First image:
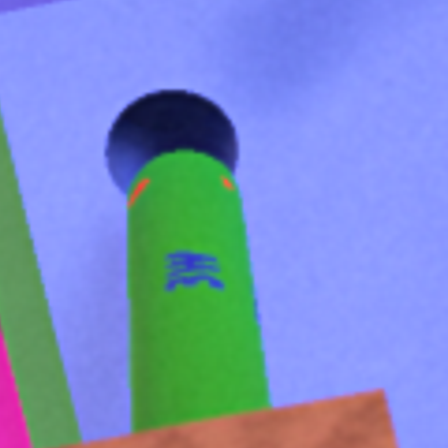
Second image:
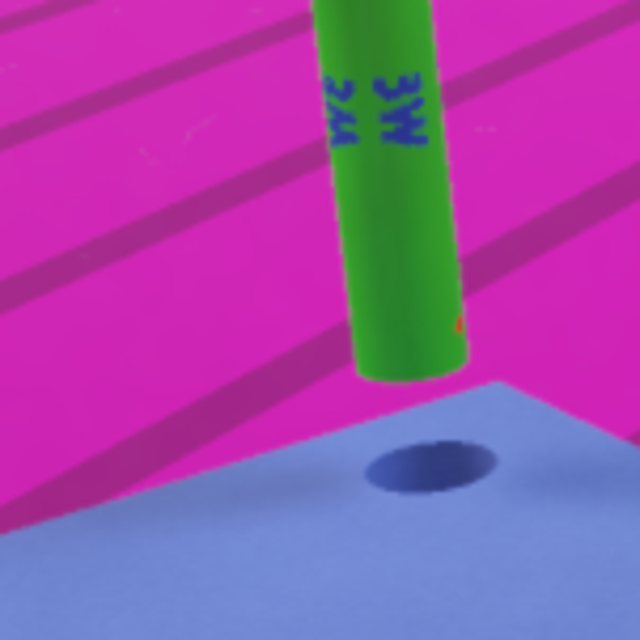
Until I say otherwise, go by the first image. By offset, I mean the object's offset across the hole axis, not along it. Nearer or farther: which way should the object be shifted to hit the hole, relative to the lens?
Nearer
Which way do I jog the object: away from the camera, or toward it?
toward
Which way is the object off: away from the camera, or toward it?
away
